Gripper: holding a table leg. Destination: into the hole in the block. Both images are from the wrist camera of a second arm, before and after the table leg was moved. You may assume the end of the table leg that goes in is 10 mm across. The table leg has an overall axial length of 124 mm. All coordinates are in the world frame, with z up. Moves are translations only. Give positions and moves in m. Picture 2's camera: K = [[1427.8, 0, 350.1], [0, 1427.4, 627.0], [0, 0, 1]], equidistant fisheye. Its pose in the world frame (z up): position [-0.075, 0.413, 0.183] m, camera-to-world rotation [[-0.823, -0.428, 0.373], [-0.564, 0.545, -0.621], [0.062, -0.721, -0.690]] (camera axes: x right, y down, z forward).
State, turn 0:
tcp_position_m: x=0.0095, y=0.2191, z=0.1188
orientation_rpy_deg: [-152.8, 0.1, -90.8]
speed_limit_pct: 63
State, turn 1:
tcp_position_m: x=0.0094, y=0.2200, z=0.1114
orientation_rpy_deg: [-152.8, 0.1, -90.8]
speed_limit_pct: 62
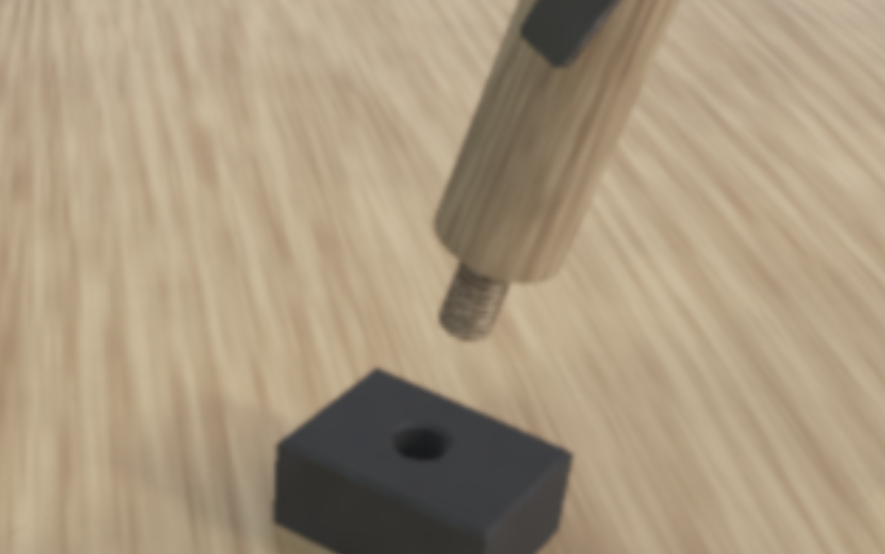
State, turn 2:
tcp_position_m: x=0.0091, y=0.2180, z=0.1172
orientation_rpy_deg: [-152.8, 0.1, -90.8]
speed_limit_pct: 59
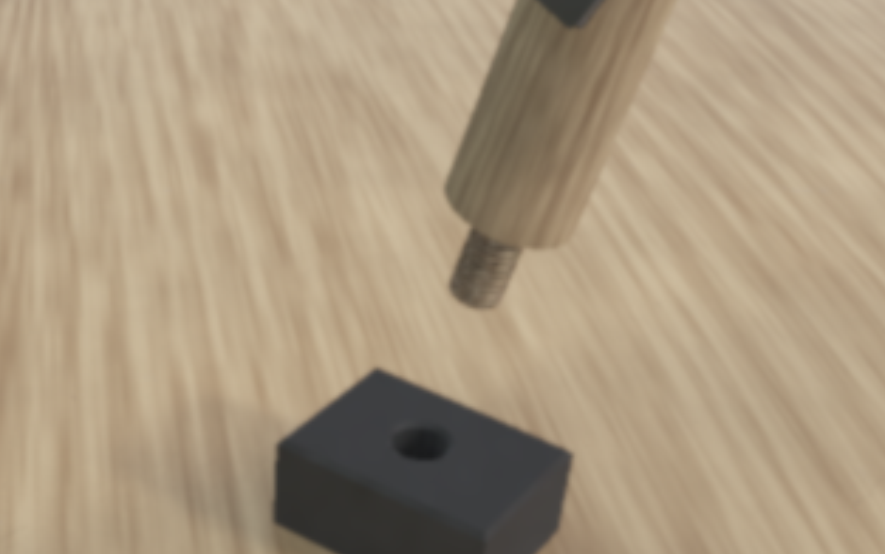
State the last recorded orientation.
[-152.8, 0.1, -90.8]

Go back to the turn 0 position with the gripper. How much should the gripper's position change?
x=0.0004, y=0.0011, z=0.0016

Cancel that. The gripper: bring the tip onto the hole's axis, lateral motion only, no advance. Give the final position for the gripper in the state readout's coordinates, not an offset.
x=0.0172, y=0.2164, z=0.1172

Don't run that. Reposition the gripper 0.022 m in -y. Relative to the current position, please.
x=0.0000, y=-0.0220, z=0.0000
